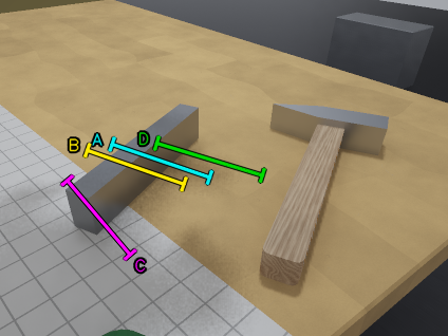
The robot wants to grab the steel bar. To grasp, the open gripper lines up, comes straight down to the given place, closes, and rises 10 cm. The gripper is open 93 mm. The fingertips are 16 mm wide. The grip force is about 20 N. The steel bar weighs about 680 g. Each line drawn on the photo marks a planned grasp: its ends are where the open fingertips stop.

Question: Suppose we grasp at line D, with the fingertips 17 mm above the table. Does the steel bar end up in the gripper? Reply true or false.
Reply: false
